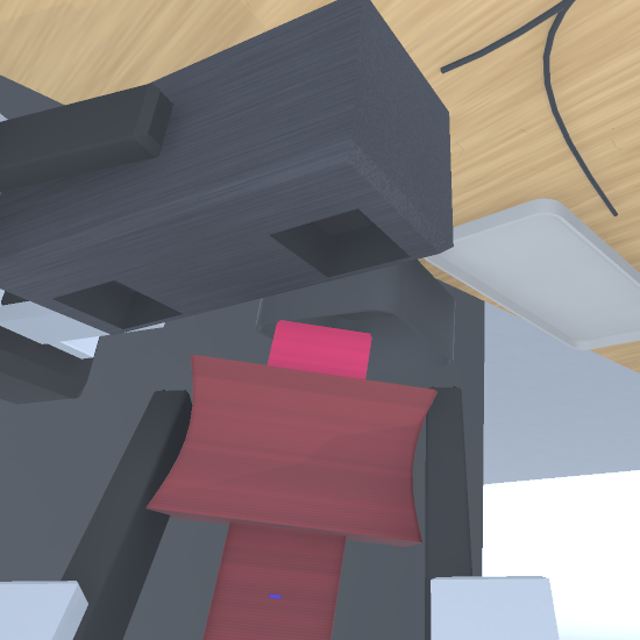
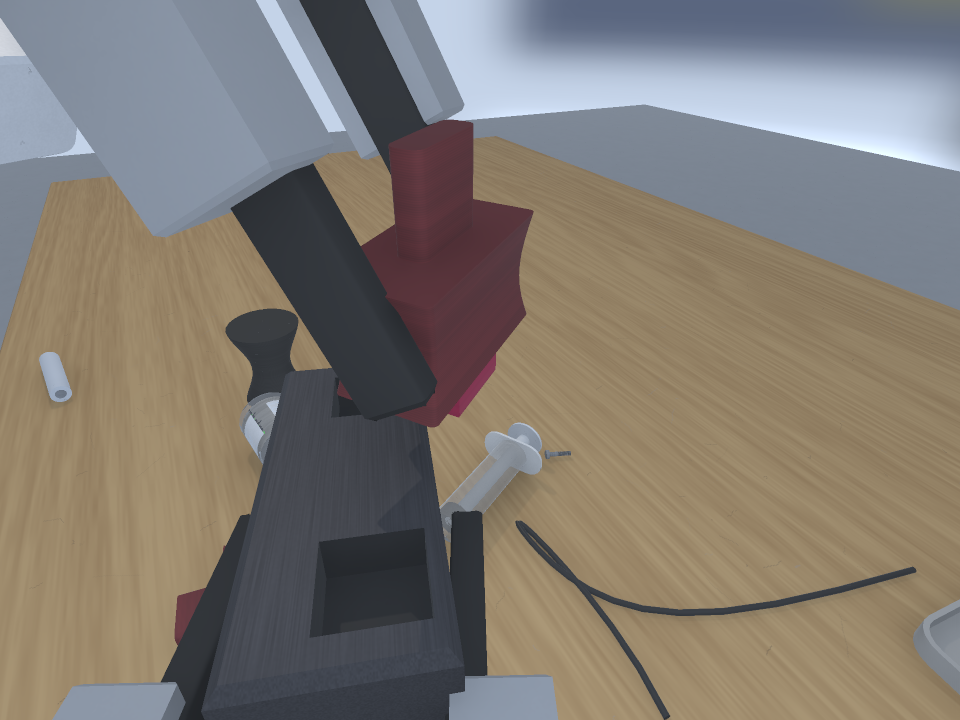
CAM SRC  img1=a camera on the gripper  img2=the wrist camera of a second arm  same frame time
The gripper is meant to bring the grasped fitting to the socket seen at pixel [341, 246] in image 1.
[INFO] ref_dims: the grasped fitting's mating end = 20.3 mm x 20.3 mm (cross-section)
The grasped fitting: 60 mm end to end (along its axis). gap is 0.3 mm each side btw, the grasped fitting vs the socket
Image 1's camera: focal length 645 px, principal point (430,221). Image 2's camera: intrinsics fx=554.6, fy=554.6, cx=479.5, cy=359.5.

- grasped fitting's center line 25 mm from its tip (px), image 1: (302,455)
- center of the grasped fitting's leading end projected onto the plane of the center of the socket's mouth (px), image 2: (444,418)
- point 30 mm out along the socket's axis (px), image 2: (359,294)
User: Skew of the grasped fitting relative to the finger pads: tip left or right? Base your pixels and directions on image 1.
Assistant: right
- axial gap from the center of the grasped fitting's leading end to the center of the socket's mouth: 10.9 mm
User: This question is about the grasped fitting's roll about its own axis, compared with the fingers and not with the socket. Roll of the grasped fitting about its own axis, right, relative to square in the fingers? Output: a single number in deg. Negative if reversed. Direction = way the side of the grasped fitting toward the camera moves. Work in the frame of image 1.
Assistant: 10
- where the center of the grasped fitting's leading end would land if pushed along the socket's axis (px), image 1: (328,297)
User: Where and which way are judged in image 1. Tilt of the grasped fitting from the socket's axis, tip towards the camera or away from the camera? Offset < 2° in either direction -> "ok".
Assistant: towards
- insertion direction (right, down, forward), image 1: [-0.01, -0.85, 0.53]
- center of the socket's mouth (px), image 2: (370,392)
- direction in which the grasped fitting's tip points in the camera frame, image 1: [0.10, -0.87, 0.49]
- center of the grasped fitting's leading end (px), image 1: (324,340)
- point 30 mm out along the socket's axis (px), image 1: (330,390)
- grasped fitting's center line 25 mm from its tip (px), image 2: (439,297)
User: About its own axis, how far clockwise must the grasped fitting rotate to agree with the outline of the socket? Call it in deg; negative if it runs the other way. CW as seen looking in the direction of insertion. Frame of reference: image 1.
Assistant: -36
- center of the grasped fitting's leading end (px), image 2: (442,383)
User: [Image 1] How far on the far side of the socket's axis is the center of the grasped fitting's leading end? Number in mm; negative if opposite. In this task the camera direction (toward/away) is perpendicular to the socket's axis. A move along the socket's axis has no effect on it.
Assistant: 24.7
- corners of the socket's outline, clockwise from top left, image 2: (335,377), (405,371), (410,409), (331,417)
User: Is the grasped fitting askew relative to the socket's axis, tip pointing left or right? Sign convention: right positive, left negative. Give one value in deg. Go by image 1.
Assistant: 6
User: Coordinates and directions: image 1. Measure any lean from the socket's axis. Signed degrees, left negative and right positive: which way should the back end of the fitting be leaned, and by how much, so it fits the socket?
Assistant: +6°
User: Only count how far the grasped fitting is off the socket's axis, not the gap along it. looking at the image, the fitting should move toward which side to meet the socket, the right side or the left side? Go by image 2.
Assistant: the left side
